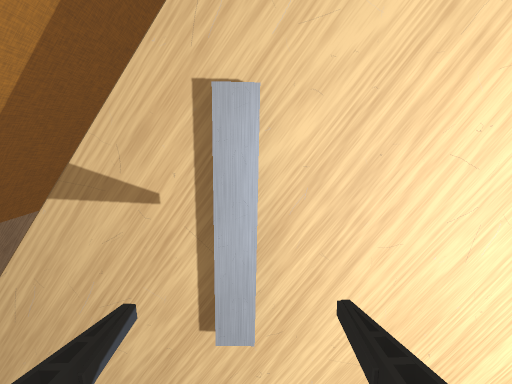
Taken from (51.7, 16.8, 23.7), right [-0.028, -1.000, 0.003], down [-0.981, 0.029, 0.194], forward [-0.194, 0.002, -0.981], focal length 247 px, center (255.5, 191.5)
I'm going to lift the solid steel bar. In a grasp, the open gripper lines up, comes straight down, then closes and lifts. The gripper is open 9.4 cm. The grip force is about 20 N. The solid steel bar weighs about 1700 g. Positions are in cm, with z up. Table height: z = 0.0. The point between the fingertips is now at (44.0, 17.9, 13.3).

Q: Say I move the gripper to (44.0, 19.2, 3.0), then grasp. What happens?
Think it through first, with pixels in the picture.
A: Open fingertips: (177, 233) and (284, 231)
Their height above the table: 3.0 cm
Way in: clear.
Between the pads: nothing. They close 0.8 cm short of it.
Answer: The fingers miss it, and close on air.

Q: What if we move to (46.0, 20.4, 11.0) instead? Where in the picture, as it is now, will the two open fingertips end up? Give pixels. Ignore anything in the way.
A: (106, 251) and (278, 248)

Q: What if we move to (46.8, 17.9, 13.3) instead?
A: (129, 256) and (338, 252)

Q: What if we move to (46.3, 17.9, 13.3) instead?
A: (131, 266) and (338, 263)
